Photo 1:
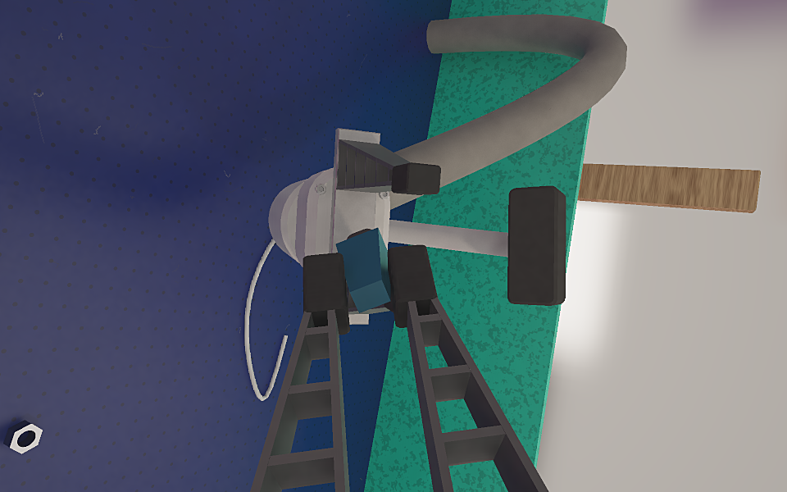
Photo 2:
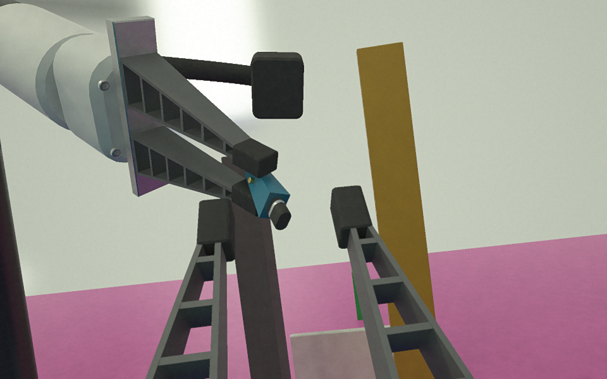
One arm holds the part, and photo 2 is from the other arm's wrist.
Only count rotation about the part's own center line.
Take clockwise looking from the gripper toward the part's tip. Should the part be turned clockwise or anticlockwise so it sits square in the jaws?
clockwise
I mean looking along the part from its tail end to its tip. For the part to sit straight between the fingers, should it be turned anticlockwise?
no
